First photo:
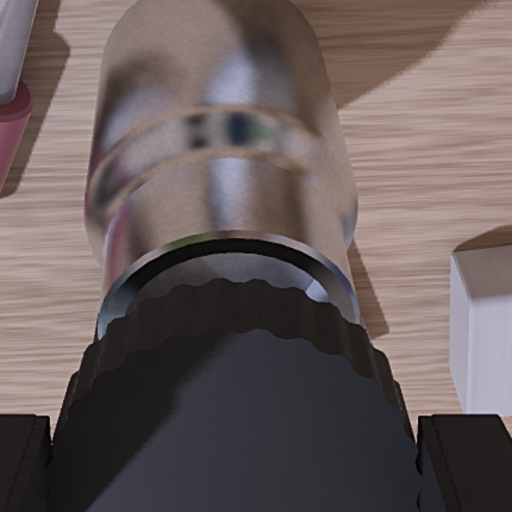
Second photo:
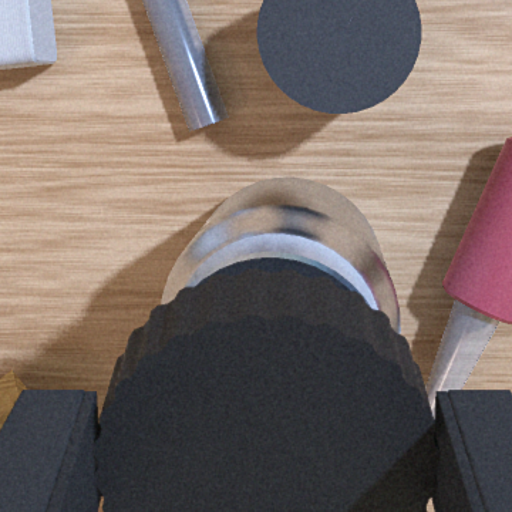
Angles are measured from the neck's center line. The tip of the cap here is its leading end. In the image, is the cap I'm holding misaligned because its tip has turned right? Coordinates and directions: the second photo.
No
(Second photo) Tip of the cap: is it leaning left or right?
Left.
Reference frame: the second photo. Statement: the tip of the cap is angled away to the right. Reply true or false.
false
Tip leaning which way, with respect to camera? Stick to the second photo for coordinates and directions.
Toward the camera.
